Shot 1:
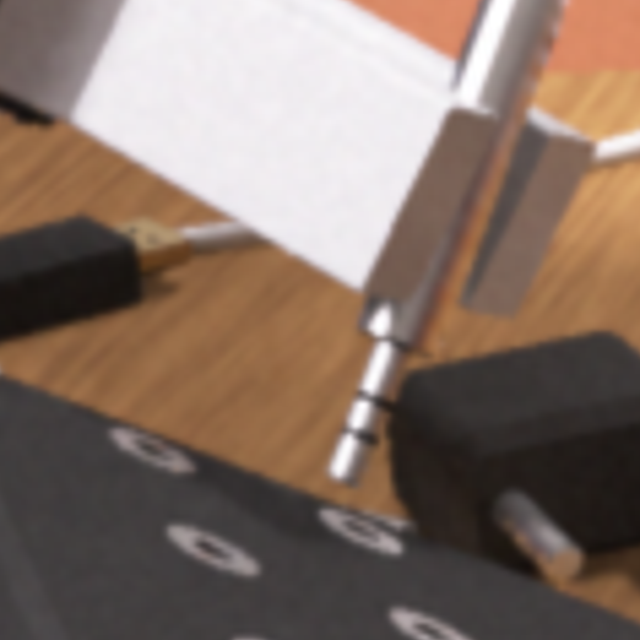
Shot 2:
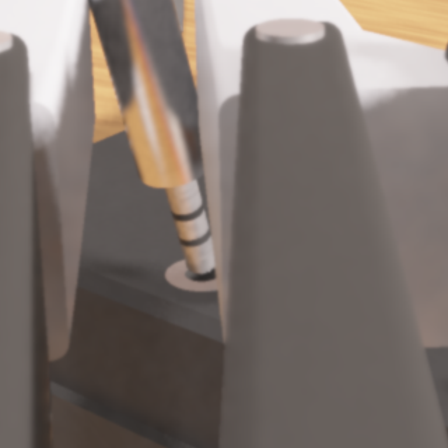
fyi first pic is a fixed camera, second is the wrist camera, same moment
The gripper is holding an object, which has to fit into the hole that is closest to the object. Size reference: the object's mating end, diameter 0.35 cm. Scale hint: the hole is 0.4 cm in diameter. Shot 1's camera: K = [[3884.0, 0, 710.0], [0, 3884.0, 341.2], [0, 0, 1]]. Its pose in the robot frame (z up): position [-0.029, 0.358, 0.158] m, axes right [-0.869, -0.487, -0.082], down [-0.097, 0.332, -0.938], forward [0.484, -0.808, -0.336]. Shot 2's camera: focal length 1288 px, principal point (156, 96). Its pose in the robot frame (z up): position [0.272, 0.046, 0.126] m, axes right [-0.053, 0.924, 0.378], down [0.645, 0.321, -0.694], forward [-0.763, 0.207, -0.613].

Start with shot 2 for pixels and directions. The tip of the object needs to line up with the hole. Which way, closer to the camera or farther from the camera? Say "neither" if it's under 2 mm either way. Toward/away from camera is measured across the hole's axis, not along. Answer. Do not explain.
Farther

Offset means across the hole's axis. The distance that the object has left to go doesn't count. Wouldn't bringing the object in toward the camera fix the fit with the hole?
No

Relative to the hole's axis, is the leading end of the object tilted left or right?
Right

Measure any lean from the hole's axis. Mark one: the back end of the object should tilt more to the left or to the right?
right

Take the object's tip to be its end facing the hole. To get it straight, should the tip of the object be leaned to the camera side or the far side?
Lean it 12° to the camera side.

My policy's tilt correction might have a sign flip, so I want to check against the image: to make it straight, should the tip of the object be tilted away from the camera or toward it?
The tip should be tilted toward the camera.
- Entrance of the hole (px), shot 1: (360, 531)
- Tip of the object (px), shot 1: (342, 483)
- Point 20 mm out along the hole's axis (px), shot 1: (454, 340)
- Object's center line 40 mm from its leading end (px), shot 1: (492, 87)
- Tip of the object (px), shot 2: (202, 266)
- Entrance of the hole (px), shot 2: (202, 274)
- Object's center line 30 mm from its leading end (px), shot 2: (140, 34)
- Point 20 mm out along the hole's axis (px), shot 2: (197, 109)
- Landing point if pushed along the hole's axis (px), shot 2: (203, 290)
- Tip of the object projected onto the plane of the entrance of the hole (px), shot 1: (329, 511)
